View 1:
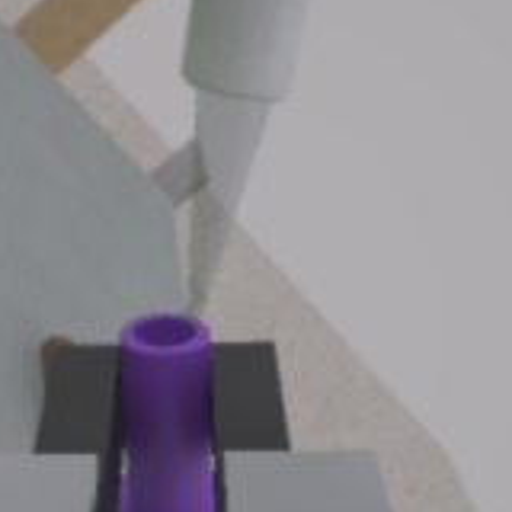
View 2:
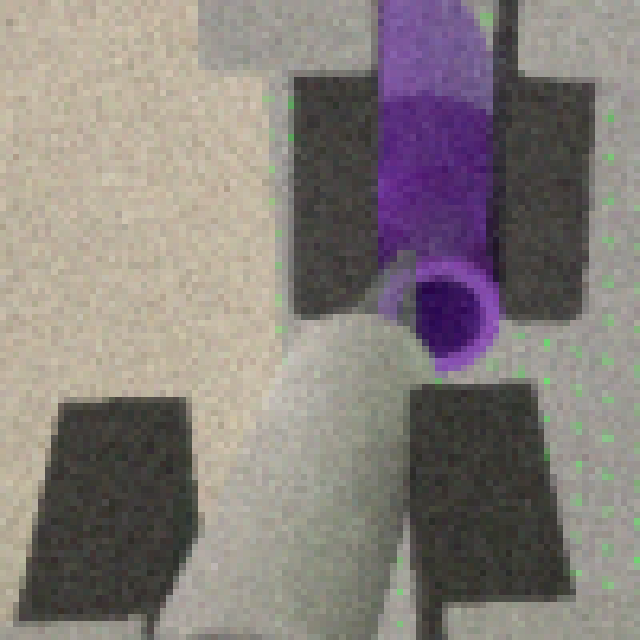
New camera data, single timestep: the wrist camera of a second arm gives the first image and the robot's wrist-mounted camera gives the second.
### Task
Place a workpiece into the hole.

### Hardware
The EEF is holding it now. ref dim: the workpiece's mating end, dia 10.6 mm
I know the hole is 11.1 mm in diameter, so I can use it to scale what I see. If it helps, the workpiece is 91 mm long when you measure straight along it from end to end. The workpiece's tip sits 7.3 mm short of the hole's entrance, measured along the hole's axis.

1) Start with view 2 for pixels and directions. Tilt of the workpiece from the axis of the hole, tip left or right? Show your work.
Tip at [407, 256]
50 mm back along its center line: [337, 447]
If it were straight, that would be at [433, 451]
The difference has a component of 95.3 px left
At about 10.97 px/mm, that's 95.3 / 10.97 = 8.7 mm
Its tail end leans asin(8.7 / 50) = 10° that way, so its tip points right
Answer: right

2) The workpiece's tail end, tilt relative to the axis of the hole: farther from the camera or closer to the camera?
closer

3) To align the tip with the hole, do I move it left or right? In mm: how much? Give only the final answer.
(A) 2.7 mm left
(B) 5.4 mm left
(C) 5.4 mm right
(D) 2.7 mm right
D

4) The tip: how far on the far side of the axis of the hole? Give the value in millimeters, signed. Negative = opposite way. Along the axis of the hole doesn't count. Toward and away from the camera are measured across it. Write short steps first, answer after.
View 2: tip at [407, 256], hole at [439, 317]
View 1: tip at [192, 320], hole at [165, 331]
Let g be the gap along the axis, d the offset away from view 2's camera, and s the offset to the right in view 2
s ≈ -2.7 mm
In view 2 it looks -7.8 mm out along the axis: 0.39 g + 0.92 d + 0.01 s = -7.8
In view 1 it looks 1.5 mm out along the axis: 0.89 g + 0.45 d - 0.06 s = 1.5
Solving: g = 7.4 mm, d = -11.6 mm
Answer: -11.6

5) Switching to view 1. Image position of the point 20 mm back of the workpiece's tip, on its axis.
[215, 197]

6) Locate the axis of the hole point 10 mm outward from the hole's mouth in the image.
[163, 277]

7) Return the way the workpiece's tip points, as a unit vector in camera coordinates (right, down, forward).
[-0.17, 0.89, 0.43]

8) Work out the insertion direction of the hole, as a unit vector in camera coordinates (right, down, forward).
[0.01, 0.90, 0.44]

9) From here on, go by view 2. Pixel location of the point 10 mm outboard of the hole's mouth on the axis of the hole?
[444, 350]

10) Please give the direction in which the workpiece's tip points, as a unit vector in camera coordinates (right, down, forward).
[0.13, -0.39, 0.91]

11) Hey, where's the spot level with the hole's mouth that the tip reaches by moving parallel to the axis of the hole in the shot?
[404, 235]

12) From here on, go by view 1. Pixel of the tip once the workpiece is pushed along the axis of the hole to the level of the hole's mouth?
[193, 362]

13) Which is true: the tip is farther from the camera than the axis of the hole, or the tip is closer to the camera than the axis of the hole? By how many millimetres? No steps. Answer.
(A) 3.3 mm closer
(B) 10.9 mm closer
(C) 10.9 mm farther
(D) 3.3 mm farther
B
